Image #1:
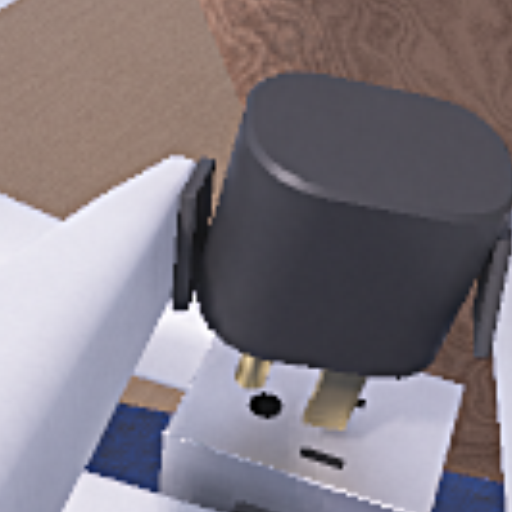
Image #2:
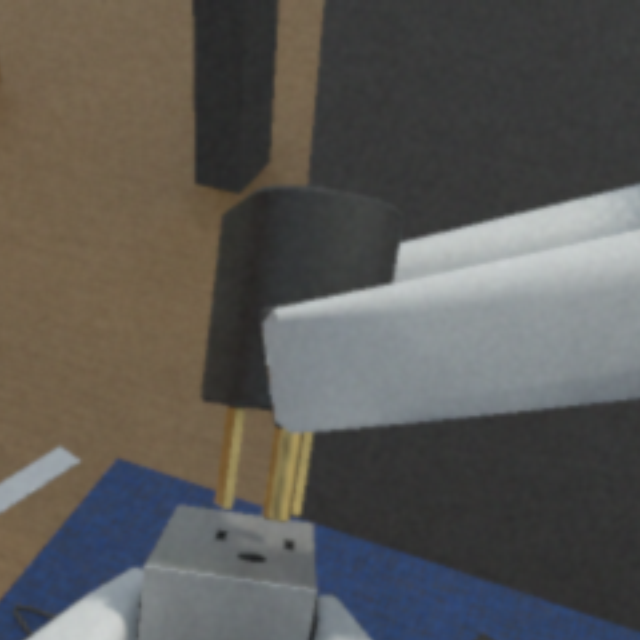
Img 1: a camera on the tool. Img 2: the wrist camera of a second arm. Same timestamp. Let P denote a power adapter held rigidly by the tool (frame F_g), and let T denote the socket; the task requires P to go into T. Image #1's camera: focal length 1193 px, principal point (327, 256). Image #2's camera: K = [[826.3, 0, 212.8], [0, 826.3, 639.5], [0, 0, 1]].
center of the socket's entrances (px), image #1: (301, 417)
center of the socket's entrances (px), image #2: (253, 547)
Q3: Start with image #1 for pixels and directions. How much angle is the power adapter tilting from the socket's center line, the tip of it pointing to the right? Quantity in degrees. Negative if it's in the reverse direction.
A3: -7
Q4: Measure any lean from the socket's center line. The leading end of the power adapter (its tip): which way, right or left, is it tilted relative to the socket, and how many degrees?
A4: Left, 7°
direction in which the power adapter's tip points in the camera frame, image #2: [-0.13, 0.95, 0.28]
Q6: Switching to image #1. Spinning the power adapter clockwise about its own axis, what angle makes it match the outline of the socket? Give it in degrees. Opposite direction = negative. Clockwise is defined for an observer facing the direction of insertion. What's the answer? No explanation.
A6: 19
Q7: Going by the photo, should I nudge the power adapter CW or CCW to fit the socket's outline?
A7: Nudge it 19° CW.
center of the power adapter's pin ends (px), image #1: (287, 385)
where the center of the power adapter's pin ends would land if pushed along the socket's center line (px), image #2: (259, 553)
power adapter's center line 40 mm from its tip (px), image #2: (301, 266)
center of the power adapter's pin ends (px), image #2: (265, 514)
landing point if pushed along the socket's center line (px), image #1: (282, 416)
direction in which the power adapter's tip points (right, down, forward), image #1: [-0.27, 0.70, 0.66]
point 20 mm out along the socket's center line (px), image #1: (320, 324)
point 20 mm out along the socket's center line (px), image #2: (269, 436)
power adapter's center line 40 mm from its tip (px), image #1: (366, 186)
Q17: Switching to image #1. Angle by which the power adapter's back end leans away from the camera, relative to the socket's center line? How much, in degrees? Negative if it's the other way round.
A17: -1
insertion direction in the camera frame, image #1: [-0.15, 0.74, 0.66]
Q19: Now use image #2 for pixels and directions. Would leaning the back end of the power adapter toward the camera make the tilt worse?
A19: No
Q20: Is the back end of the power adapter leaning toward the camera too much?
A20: No
